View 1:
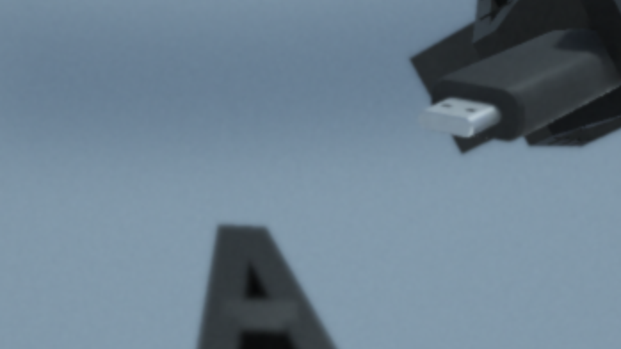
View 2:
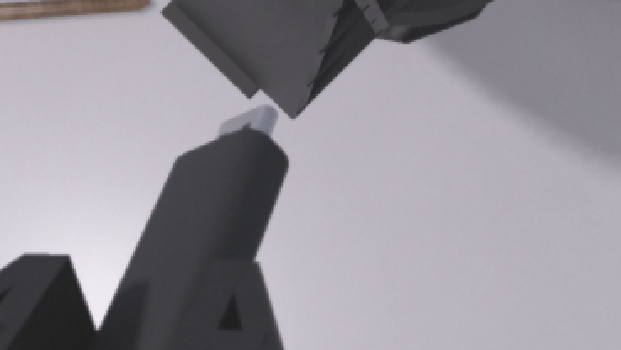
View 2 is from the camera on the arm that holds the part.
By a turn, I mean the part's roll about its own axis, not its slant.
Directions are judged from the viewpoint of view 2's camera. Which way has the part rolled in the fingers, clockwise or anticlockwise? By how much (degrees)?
32° anticlockwise
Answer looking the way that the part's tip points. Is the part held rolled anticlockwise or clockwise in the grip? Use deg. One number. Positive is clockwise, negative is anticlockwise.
-32
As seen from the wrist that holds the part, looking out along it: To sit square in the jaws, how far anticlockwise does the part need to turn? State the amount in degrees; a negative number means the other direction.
-32
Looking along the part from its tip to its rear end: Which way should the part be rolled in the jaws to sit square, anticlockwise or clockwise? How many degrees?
32° anticlockwise
